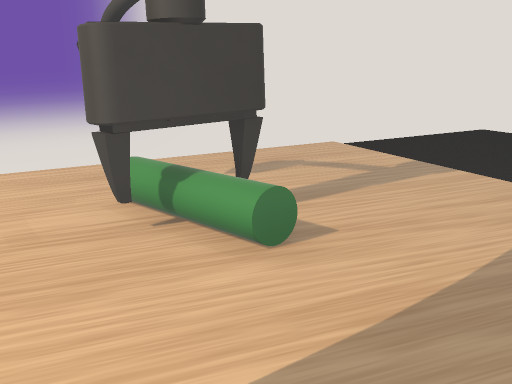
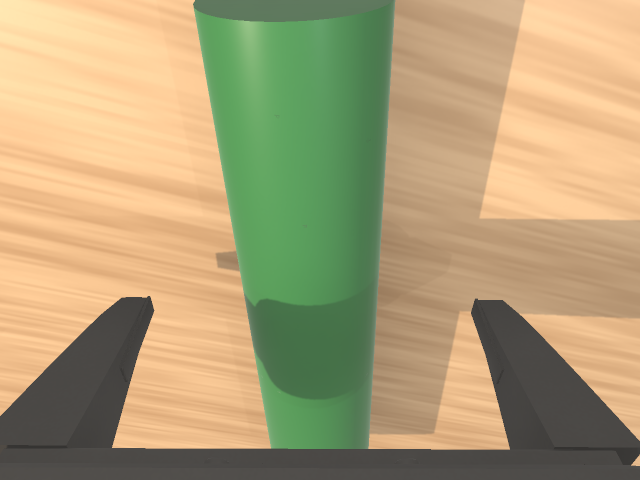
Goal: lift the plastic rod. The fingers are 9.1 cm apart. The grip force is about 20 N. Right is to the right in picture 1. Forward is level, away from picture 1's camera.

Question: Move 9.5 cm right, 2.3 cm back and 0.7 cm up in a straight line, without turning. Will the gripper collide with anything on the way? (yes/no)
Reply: yes
